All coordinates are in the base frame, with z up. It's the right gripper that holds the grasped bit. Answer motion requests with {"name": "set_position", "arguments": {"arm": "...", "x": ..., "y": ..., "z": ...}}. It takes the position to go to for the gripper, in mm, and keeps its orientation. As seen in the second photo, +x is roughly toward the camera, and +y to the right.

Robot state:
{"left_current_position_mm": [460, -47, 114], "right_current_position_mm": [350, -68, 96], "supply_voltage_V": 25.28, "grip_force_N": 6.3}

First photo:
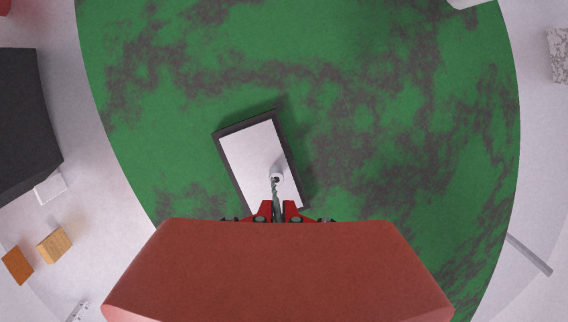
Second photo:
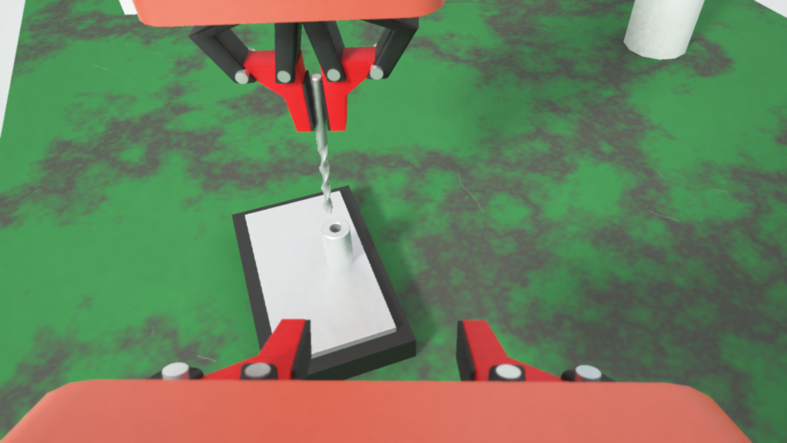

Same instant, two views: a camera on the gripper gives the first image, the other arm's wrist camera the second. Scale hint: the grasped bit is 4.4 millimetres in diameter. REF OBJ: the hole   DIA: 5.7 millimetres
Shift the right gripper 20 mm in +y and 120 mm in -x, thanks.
{"name": "set_position", "arguments": {"arm": "right", "x": 230, "y": -48, "z": 96}}
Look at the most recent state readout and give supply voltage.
25.28 V
